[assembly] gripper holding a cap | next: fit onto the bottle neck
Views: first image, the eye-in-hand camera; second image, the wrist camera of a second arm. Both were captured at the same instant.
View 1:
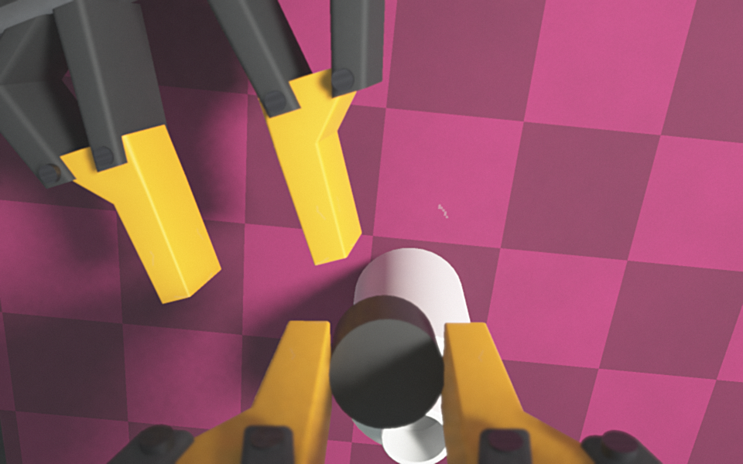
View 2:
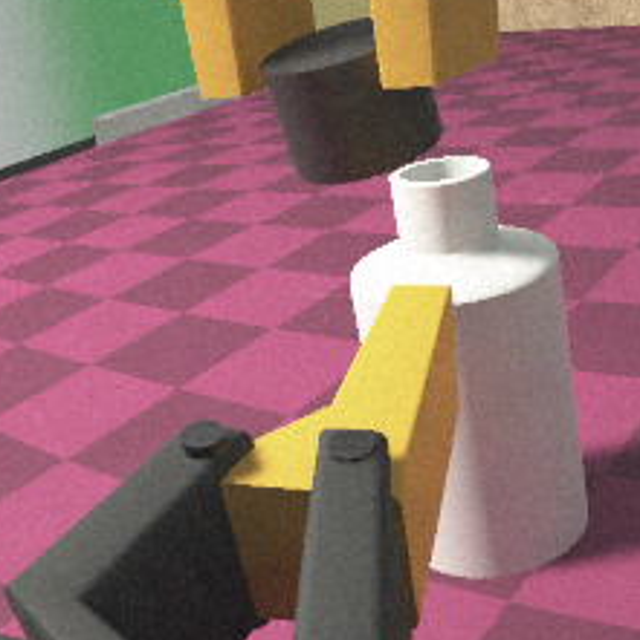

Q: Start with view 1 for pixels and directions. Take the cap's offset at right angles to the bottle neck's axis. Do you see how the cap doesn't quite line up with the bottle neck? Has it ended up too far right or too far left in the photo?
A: It's ended up too far left.
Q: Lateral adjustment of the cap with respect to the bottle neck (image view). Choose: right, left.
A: Right
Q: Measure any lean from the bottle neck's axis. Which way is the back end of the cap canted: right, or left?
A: It's canted right.
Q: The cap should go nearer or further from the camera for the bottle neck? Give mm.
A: Further, 36.0 mm.
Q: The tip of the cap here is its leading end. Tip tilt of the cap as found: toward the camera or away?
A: As found, the tip is tilted 11° away from the camera.
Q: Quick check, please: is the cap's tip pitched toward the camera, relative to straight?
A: No
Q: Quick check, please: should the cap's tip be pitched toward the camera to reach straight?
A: Yes
